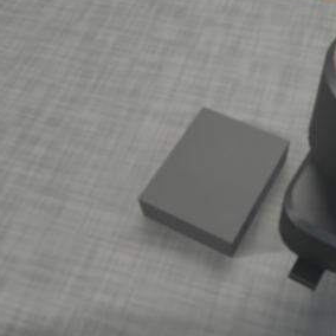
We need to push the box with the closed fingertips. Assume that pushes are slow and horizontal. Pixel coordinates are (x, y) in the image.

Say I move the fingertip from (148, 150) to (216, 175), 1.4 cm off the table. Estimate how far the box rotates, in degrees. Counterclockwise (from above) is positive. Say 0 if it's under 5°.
0

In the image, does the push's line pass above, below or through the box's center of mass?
Through it

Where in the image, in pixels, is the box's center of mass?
(216, 178)

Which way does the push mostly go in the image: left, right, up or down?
right
